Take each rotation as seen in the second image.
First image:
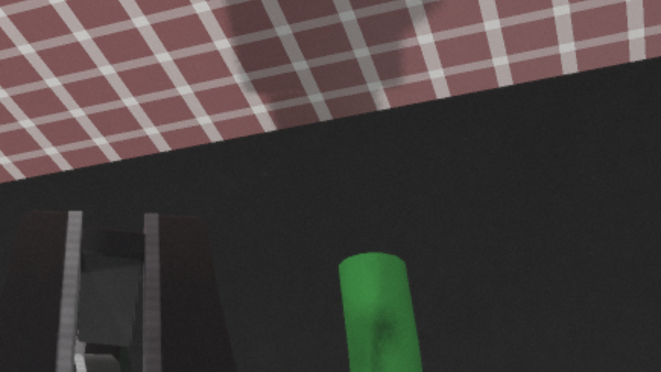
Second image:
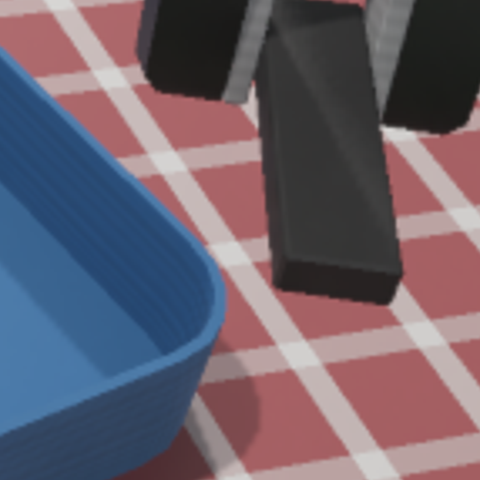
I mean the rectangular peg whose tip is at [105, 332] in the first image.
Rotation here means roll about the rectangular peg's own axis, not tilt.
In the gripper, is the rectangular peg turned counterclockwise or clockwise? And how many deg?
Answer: 3° counterclockwise

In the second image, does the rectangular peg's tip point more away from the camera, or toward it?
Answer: Toward

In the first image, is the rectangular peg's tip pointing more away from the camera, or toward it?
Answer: Away
